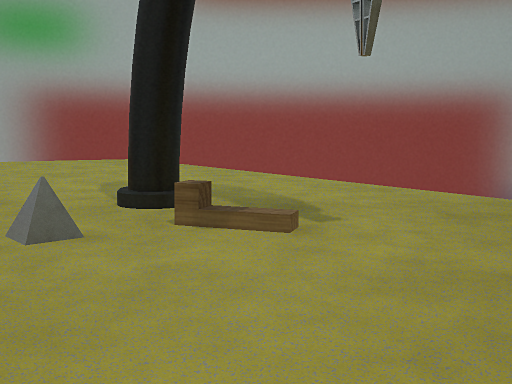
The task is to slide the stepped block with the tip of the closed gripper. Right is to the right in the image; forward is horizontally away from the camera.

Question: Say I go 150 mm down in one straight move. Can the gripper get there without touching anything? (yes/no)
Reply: yes
